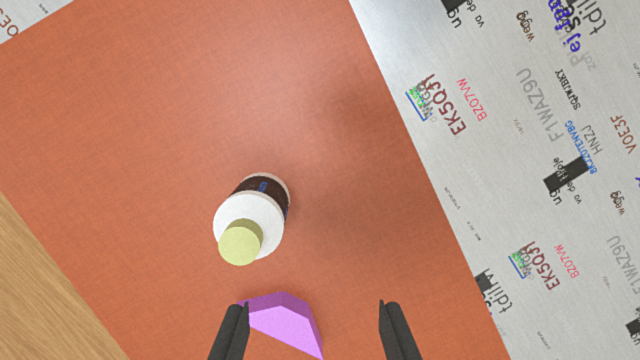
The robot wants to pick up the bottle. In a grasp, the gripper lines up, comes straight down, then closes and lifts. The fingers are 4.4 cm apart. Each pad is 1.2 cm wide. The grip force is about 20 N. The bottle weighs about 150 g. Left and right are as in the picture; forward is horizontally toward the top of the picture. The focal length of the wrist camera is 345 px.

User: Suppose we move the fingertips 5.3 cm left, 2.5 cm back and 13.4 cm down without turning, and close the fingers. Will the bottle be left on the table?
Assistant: No.
